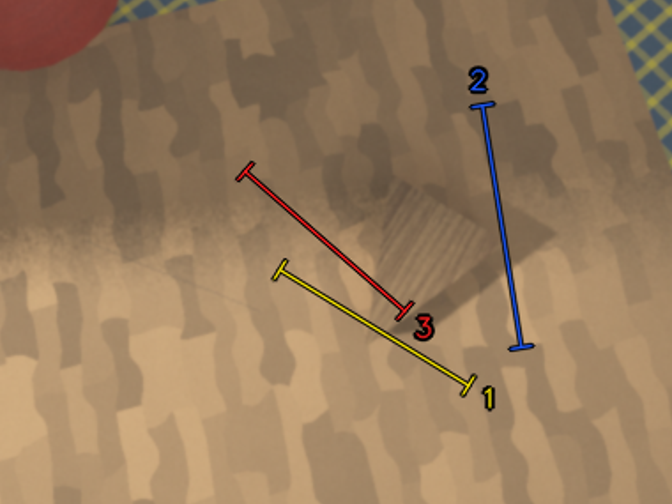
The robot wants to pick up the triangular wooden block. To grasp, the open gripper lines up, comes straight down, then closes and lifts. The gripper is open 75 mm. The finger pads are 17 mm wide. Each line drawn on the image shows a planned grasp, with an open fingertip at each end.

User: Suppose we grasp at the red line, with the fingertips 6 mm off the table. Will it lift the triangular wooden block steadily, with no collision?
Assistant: No
